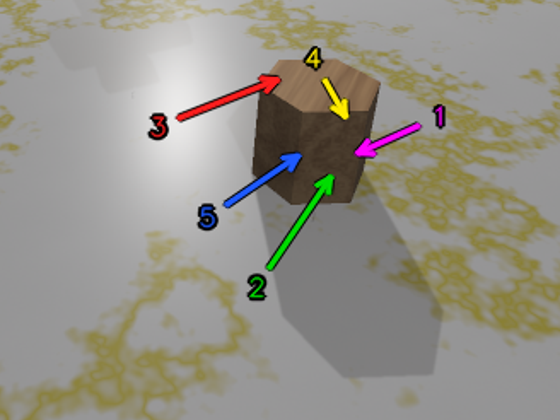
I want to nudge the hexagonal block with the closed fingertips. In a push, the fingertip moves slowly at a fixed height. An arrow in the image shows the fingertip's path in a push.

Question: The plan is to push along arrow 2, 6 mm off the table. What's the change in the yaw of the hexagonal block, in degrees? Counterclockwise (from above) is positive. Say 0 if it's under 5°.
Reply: 24

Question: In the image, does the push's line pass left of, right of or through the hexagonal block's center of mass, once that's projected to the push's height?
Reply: Right of it

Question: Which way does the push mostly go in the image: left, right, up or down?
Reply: up

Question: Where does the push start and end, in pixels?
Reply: From [269, 267] to [330, 177]
